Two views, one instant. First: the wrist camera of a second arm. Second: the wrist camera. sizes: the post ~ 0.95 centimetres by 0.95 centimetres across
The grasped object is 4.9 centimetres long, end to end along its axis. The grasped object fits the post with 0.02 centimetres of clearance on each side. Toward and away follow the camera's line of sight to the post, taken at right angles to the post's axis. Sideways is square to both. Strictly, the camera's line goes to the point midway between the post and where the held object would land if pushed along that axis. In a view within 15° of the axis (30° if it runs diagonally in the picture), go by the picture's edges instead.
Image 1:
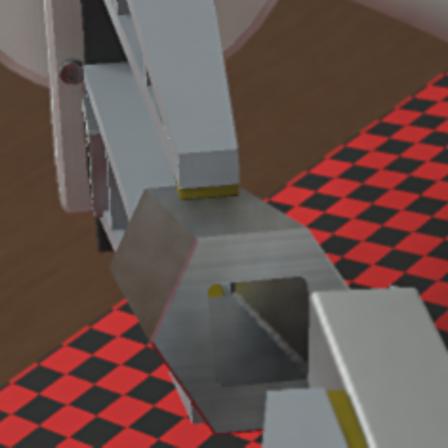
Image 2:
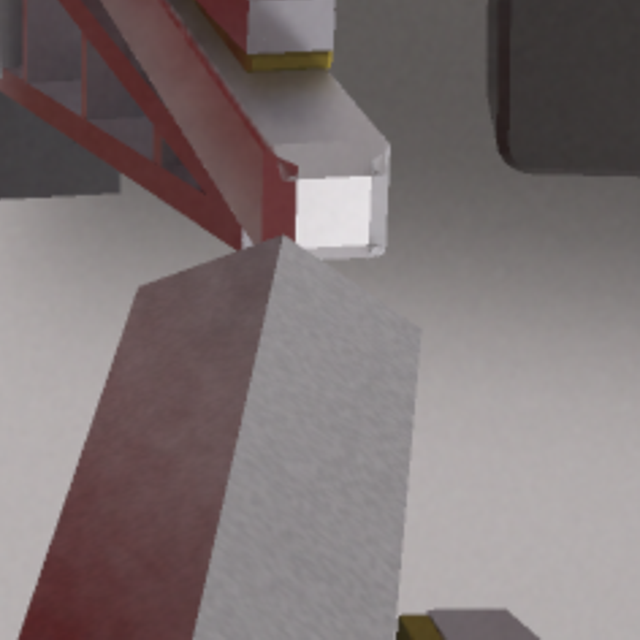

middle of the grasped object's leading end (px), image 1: (261, 331)
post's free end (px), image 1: (357, 325)
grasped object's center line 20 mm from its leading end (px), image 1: (229, 297)
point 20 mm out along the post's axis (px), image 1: (312, 218)
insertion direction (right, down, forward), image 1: [0.04, 0.28, -0.96]
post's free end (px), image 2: (333, 212)
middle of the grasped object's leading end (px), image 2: (272, 376)
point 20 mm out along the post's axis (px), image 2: (424, 338)
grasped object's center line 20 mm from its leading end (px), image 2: (239, 534)
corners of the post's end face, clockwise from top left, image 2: (282, 166), (387, 160), (382, 257), (279, 263)
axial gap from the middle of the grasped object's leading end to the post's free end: 12.2 mm
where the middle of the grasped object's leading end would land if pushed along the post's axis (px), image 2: (227, 297)
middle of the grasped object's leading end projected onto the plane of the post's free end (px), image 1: (284, 404)

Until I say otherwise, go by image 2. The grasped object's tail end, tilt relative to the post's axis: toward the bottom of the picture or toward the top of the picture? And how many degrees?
1° down

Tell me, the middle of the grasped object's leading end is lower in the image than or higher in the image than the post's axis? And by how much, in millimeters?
6.7 mm lower

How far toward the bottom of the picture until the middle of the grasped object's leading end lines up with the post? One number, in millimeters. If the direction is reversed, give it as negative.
-6.7

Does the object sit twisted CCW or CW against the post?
It sits twisted 2° CW.

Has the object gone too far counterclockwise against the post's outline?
No

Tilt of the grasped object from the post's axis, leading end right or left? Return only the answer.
right
